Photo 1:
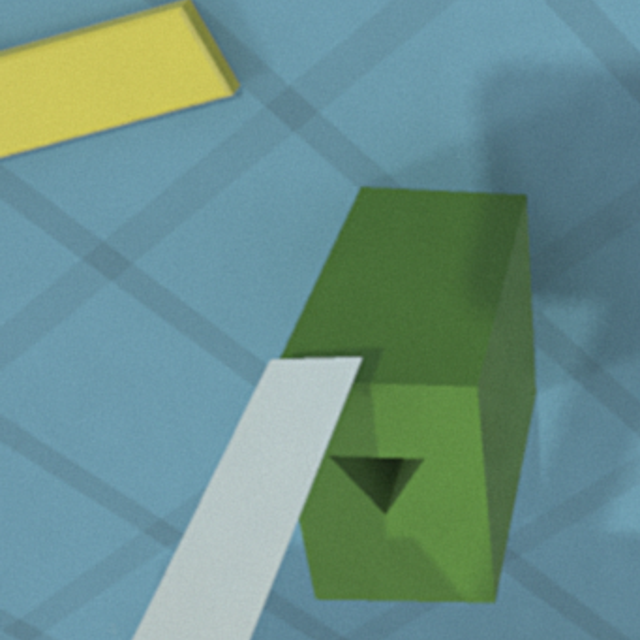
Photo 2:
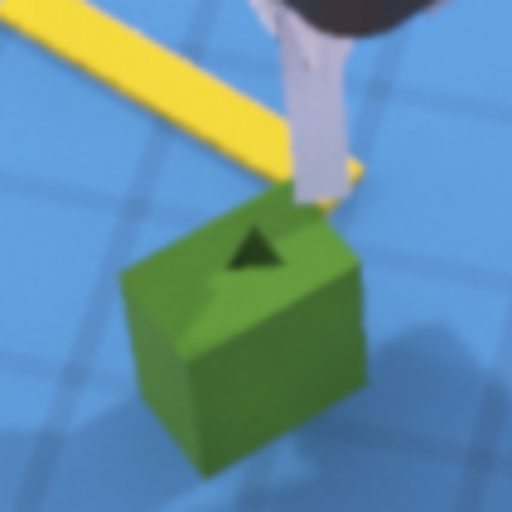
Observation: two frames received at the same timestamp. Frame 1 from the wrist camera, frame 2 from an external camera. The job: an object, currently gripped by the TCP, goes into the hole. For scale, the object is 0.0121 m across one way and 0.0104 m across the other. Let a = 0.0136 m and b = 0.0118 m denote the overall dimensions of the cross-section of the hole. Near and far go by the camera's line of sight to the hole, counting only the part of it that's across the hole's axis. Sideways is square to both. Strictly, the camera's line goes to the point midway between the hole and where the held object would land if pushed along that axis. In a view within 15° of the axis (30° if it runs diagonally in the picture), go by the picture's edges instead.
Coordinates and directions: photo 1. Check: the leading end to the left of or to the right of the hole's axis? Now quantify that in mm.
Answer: 11.7 mm left
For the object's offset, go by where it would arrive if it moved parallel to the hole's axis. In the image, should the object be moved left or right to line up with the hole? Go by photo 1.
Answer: Right
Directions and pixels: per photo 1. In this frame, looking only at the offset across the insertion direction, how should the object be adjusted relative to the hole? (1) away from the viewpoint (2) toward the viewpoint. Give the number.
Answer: 1
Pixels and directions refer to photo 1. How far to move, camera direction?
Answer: 17.2 mm away from the camera.
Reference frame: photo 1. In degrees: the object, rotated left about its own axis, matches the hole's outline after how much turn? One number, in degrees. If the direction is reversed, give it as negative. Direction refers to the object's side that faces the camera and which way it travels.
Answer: -5.4
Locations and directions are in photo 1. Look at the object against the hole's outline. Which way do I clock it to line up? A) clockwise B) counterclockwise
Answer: A
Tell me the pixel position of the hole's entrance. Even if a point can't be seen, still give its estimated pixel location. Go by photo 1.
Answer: (379, 476)
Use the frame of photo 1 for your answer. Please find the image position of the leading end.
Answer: (322, 378)
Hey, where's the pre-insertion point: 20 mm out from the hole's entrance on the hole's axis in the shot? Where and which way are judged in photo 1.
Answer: (345, 583)
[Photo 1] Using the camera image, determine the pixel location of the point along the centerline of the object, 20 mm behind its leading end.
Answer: (276, 485)
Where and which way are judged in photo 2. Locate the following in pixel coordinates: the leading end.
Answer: (321, 187)
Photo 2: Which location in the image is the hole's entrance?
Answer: (255, 253)
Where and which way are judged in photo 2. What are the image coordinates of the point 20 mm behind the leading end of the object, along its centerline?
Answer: (316, 132)
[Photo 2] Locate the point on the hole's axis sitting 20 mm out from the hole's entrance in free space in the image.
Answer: (249, 200)
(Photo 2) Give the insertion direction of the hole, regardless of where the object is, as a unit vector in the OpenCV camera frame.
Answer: [-0.02, 0.52, 0.85]
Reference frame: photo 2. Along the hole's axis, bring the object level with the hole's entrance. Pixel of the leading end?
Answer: (321, 194)
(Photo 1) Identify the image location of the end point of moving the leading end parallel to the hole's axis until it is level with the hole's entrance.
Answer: (327, 366)
